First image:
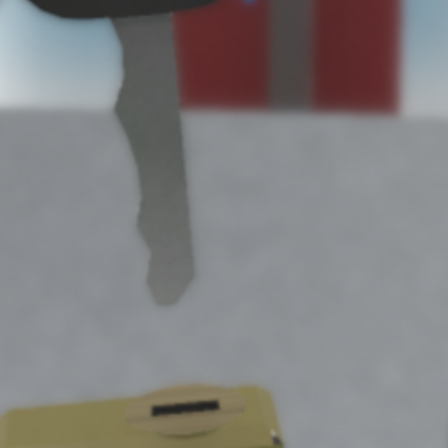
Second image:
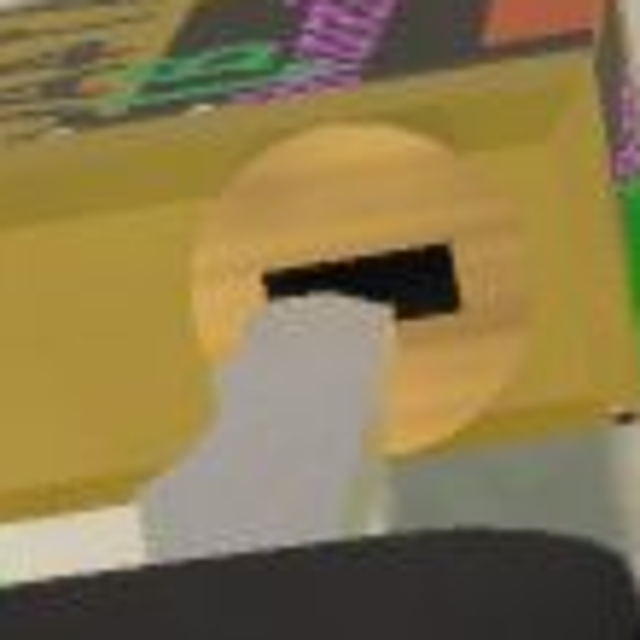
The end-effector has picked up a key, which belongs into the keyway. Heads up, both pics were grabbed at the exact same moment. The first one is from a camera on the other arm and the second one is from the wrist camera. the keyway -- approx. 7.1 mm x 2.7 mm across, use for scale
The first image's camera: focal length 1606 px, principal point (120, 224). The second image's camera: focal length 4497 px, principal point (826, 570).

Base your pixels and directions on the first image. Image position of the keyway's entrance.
(185, 408)
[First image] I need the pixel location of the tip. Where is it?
(166, 302)
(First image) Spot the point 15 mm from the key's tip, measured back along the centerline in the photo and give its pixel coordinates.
(152, 163)
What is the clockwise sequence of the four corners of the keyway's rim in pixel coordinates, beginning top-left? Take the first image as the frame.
(150, 406), (218, 399), (220, 410), (151, 417)
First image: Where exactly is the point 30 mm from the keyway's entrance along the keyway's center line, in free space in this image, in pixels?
(157, 130)
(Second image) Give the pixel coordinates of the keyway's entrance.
(362, 291)
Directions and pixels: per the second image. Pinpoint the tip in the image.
(305, 327)
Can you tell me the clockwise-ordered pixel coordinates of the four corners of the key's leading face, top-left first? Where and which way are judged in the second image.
(271, 300), (329, 292), (339, 355), (282, 363)
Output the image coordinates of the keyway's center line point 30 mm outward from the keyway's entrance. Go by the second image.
(293, 517)
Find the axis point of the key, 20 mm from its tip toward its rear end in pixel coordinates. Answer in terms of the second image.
(254, 501)
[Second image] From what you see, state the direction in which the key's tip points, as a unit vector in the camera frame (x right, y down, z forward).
[-0.03, -0.32, 0.95]
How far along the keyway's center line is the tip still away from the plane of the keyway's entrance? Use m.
0.0113 m
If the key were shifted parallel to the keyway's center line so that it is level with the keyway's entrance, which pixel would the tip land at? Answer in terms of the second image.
(331, 254)
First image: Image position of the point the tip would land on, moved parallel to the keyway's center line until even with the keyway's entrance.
(176, 403)
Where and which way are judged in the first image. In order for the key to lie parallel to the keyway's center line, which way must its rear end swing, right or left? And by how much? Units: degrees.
0 degrees
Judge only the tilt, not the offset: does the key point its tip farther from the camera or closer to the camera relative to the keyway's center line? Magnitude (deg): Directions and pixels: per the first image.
1 degree farther
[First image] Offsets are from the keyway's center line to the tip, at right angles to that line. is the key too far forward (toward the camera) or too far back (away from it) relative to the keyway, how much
too far back, 1.6 mm
